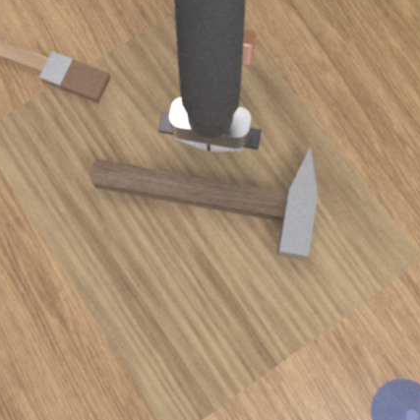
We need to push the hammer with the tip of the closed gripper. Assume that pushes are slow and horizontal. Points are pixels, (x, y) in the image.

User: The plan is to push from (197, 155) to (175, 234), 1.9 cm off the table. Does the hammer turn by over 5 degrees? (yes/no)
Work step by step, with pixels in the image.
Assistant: In the image, it goes mostly down.
The center of mass is at (286, 210).
The push's line passes left of the center of mass.
Pushing down, left of the center of mass, turns it counterclockwise.
Answer: yes
